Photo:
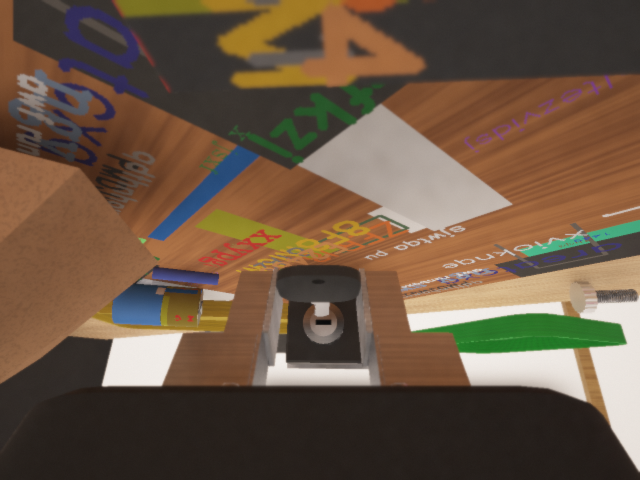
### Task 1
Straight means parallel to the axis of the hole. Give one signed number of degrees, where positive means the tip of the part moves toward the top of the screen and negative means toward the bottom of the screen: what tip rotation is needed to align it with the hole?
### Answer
5

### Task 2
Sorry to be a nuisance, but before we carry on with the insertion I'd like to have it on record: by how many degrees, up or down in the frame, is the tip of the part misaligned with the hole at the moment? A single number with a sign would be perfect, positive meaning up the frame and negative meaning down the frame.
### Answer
-5°

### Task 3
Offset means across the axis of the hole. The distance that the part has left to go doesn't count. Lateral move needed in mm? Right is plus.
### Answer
0.8 mm

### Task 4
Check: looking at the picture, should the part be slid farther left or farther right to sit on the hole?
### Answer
Farther right
